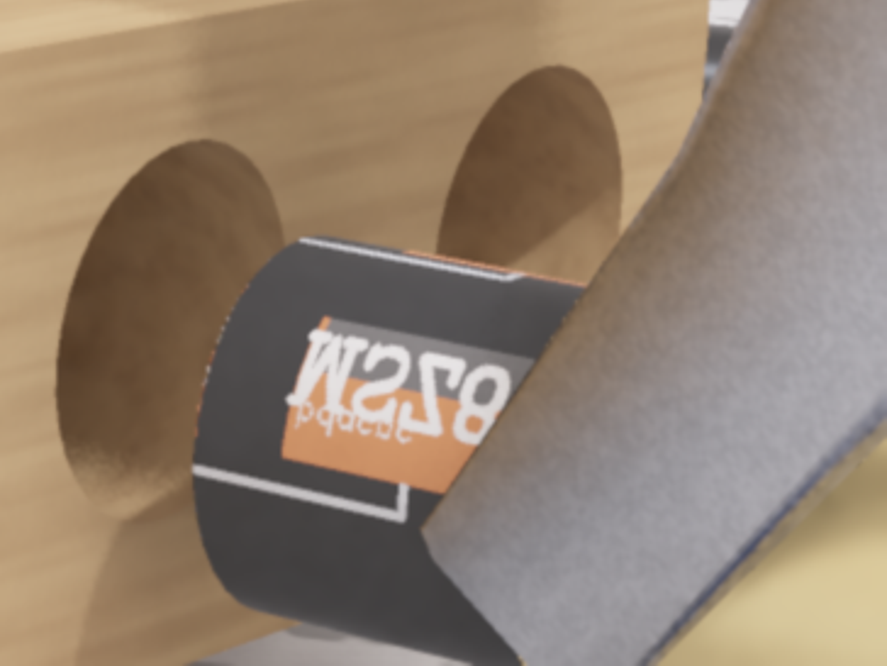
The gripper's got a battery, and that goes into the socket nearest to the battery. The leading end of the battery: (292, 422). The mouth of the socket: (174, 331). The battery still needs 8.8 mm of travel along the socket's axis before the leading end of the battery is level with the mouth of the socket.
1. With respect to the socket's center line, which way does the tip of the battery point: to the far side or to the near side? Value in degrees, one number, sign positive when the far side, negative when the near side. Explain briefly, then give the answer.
Tip at (292, 422)
30 mm back along its center line: (692, 510)
If it were straight, that would be at (680, 533)
The difference has a component of 6.0 px to the far side
At about 7.29 px/mm, that's 6.0 / 7.29 = 0.8 mm
Its rear end leans asin(0.8 / 30) = 2° that way, so its tip points to the near side
Answer: -2

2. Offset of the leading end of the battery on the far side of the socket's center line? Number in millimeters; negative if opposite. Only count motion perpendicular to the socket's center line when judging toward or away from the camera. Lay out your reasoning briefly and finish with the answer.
Tip at (292, 422), socket at (174, 331)
Gap along the axis ≈ 8.8 mm
Pushed straight in, it lands at (187, 392)
Its miss has a component of 28.3 px to the far side
Scale that way ≈ 7.96 px/mm
Offset = 28.3 / 7.96 = 3.6 mm
Answer: 3.6

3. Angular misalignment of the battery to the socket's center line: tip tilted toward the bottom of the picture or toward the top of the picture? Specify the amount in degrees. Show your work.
Tip at (292, 422)
30 mm back along its center line: (692, 510)
If it were straight, that would be at (680, 533)
The difference has a component of 25.3 px toward the top of the picture
At about 15.66 px/mm, that's 25.3 / 15.66 = 1.6 mm
Its rear end leans asin(1.6 / 30) = 3° that way, so its tip points toward the bottom of the picture
Answer: Down, 3°

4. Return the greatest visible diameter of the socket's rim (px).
391 px

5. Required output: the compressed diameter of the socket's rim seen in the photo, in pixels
216 px

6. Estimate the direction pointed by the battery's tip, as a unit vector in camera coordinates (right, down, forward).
[-0.76, -0.09, 0.64]

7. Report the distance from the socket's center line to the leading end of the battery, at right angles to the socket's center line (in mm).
5.2 mm
